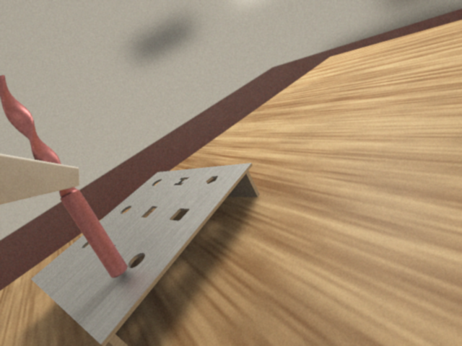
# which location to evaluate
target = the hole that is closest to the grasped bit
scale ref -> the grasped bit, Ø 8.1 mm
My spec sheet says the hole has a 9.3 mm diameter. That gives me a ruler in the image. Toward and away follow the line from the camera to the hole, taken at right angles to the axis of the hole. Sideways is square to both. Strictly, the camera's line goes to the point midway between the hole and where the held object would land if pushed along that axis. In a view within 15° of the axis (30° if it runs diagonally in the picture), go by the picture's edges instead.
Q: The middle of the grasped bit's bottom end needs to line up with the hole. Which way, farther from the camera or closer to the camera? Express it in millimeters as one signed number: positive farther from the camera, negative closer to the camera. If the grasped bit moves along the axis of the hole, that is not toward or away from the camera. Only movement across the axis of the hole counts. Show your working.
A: Bottom at (120, 272), hole at (136, 260)
Gap along the axis ≈ 1.9 mm
Pushed straight in, it lands at (122, 275)
Its miss has a component of 2.2 px closer to the camera
Scale that way ≈ 0.99 px/mm
Offset = 2.2 / 0.99 = 2.2 mm
So: 2.2
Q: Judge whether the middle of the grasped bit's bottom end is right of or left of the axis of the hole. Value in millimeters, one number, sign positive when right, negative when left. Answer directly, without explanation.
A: -8.6
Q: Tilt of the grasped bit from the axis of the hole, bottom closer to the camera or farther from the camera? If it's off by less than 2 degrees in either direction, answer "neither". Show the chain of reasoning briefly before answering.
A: If it were straight, the grasped bit would be seen about 62° from end-on
It's seen about 74° from end-on
Its top leans 74 - 62 = 12° farther from the camera, so its bottom points closer to the camera
So: closer
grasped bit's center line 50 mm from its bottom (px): (59, 178)
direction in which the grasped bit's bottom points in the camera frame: [0.45, 0.88, 0.17]
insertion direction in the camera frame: [0.42, 0.81, 0.41]
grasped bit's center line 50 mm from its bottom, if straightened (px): (42, 188)
